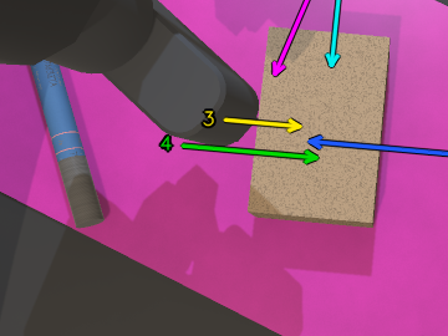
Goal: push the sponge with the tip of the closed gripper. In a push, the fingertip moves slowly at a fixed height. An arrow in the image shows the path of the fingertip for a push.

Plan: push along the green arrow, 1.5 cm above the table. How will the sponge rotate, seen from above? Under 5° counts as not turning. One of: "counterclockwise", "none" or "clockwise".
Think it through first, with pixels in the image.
The push goes from [183, 145] to [316, 157].
In the image, it goes mostly right.
The center of mass is at [321, 128].
The push's line passes below the center of mass.
Pushing right, below the center of mass, turns it counterclockwise.
Answer: counterclockwise
